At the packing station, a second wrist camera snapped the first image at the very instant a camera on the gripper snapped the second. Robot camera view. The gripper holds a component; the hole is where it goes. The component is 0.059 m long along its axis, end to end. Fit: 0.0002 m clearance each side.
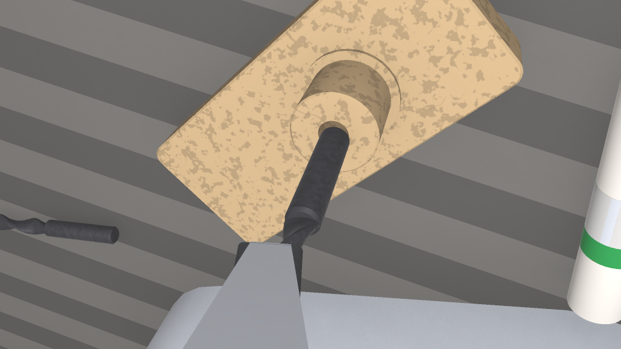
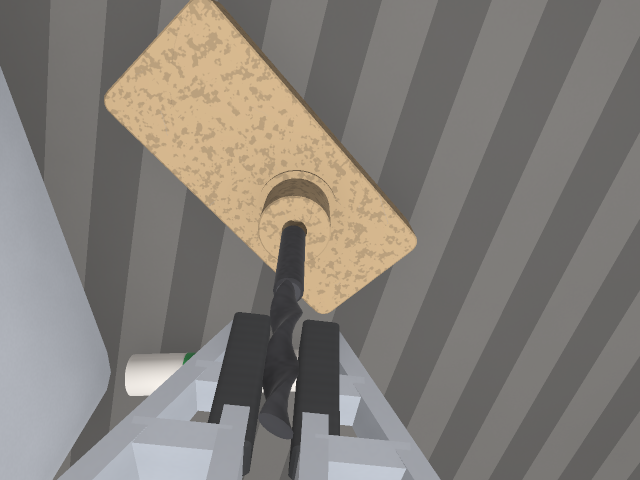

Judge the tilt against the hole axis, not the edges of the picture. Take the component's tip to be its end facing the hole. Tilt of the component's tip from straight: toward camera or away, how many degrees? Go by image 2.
Toward, 2°
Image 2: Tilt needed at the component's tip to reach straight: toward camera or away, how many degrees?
Away, 2°
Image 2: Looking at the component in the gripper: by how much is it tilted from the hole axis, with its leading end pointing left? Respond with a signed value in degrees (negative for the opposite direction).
+1
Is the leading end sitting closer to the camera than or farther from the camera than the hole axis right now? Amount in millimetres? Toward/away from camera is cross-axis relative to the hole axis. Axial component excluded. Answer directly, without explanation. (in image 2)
farther, 1 mm
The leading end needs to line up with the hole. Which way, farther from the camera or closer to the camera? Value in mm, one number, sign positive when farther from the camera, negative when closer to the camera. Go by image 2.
-1
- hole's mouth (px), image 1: (333, 134)
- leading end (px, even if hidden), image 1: (335, 138)
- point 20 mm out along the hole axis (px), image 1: (306, 194)
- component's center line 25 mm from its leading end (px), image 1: (304, 217)
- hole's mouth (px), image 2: (294, 231)
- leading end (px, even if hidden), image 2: (293, 235)
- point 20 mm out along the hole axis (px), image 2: (290, 268)
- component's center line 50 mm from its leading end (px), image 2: (280, 376)
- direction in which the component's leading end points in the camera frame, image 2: [-0.01, -0.42, 0.91]
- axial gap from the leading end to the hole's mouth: 1 mm
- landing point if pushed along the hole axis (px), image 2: (293, 233)
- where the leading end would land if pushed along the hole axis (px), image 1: (336, 135)
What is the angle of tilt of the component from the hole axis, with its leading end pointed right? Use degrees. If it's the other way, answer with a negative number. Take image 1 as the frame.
-1
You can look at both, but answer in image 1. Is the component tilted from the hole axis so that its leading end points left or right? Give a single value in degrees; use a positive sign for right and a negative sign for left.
-1
